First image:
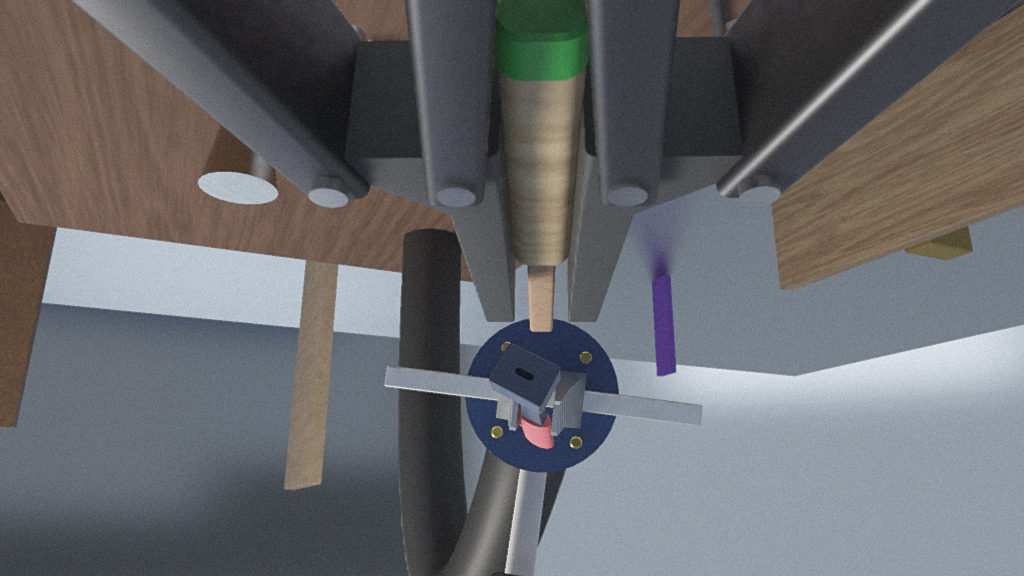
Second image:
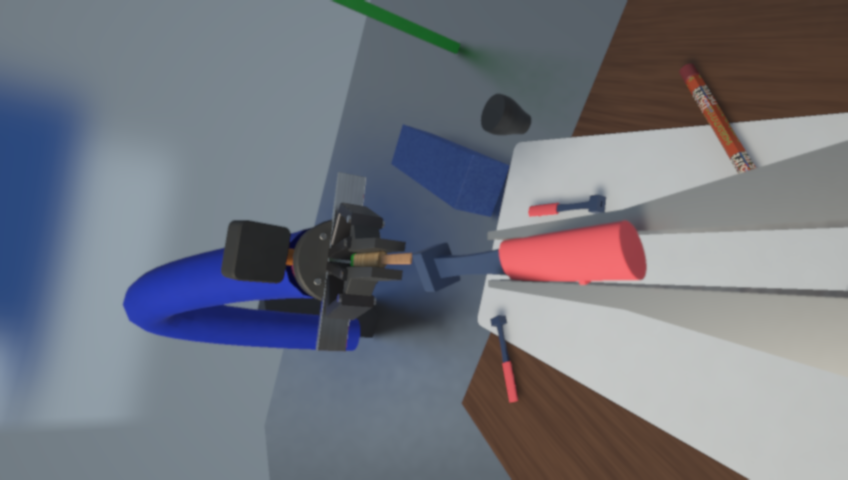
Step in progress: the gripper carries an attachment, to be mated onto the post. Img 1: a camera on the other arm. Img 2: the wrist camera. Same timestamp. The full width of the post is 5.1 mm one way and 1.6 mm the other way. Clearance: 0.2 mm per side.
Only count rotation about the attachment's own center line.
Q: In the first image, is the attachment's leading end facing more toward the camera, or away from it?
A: toward
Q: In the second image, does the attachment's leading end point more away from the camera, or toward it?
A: away
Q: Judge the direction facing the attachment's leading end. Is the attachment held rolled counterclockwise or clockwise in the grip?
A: clockwise
